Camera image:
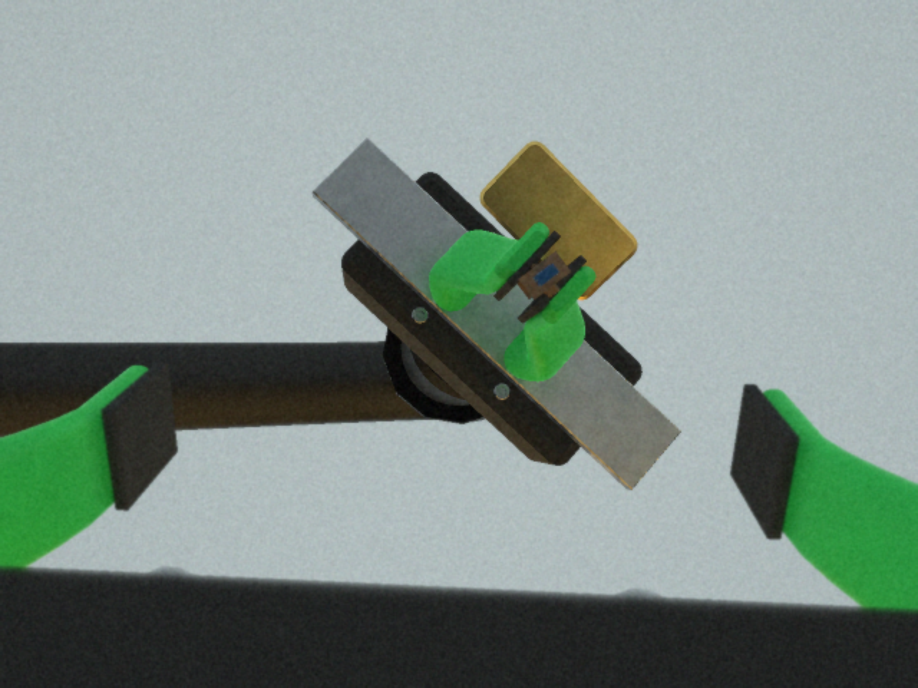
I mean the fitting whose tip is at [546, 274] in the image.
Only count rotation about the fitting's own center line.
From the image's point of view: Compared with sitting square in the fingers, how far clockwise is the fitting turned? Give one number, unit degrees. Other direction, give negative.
10
